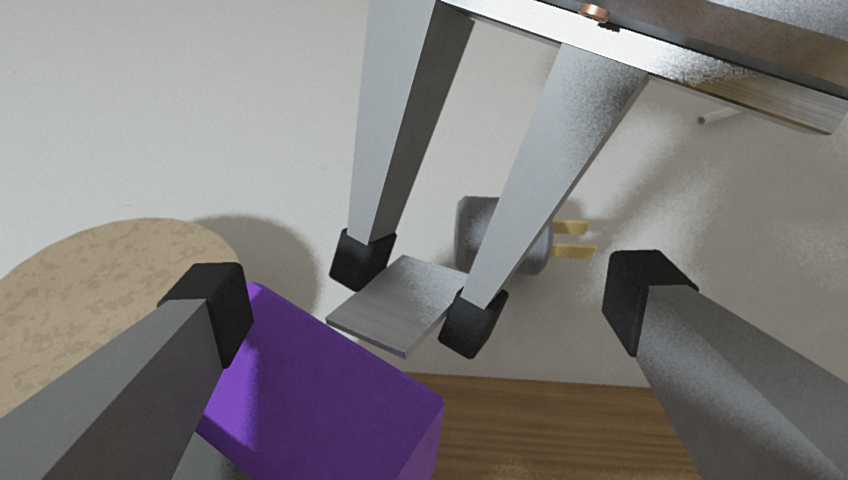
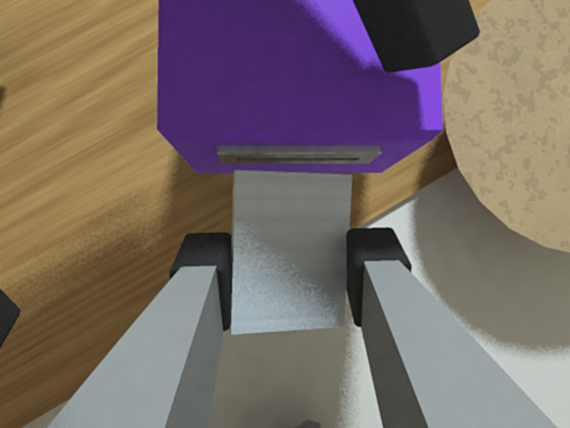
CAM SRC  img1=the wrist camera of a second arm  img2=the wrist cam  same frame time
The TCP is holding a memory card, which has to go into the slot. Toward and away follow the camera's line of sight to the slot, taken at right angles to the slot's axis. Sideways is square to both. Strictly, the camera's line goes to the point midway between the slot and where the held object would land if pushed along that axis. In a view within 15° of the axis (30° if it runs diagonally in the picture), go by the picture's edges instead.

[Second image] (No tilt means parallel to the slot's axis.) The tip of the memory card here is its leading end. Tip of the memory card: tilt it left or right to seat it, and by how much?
Left by 3°

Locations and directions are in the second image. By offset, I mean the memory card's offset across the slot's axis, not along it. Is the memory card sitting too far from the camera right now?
No

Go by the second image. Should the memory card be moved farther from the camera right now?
Yes

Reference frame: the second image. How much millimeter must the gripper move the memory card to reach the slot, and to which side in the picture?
0.7 mm to the right

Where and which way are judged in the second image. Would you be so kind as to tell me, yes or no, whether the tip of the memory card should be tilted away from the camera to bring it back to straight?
Yes
